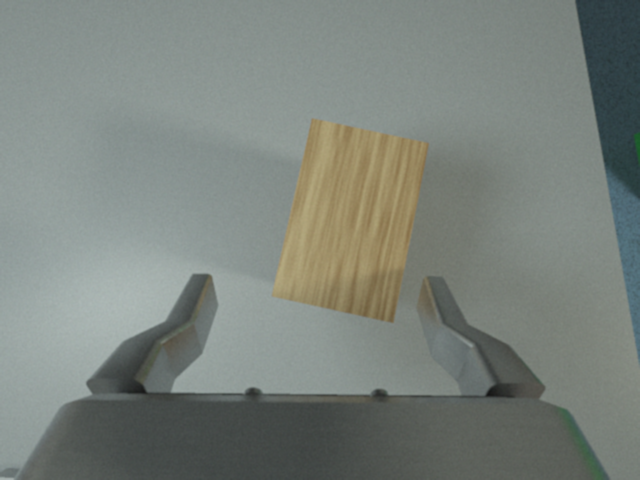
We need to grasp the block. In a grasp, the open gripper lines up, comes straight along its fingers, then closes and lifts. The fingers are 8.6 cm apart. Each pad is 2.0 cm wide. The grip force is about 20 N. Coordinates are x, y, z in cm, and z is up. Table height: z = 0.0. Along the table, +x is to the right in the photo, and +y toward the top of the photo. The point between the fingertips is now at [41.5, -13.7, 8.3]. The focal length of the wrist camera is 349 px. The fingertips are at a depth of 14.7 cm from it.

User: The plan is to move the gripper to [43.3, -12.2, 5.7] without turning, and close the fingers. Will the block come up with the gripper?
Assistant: Yes
